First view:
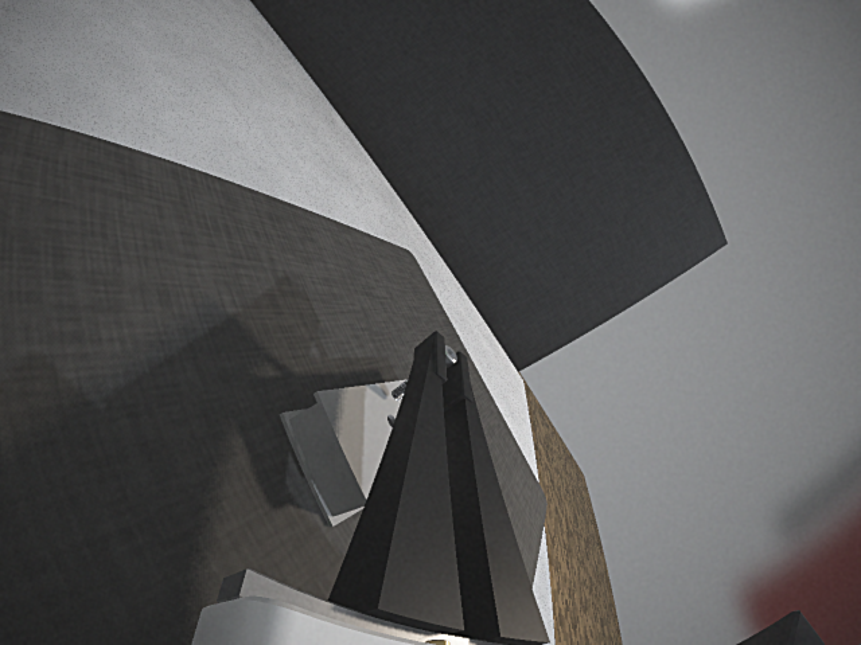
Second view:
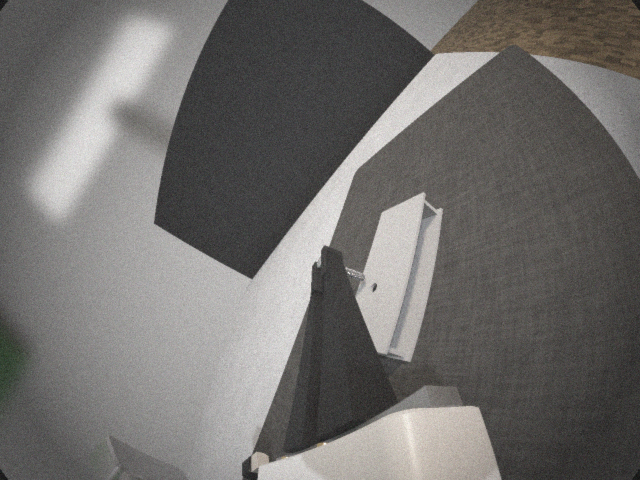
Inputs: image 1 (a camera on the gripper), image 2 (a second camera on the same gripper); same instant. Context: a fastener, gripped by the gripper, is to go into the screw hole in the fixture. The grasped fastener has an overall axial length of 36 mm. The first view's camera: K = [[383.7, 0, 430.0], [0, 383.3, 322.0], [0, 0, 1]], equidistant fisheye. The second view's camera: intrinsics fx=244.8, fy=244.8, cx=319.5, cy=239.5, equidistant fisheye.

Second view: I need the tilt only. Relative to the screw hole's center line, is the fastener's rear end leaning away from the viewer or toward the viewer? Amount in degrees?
away, 5°
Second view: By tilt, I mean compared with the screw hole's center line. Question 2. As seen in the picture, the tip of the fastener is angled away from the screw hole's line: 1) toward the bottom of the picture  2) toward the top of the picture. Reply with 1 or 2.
2
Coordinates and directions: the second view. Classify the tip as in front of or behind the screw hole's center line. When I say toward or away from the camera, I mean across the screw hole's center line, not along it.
behind
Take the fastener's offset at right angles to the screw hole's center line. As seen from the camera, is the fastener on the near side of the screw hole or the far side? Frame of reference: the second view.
far
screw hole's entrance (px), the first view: [392, 421]
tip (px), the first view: [395, 396]
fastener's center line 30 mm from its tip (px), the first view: [440, 360]
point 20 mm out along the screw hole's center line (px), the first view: [427, 403]
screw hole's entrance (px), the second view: [373, 287]
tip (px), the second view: [363, 278]
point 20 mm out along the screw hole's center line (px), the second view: [351, 275]
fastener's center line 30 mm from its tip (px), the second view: [327, 264]
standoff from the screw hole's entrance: 3.7 mm
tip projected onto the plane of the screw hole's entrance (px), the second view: [367, 280]
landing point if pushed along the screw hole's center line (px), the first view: [389, 399]
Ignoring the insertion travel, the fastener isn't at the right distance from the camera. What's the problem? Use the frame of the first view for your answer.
It's too far from the camera.
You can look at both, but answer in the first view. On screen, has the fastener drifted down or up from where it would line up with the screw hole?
Up
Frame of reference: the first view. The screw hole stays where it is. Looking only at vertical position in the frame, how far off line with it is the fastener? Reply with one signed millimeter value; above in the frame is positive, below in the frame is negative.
+10.0 mm
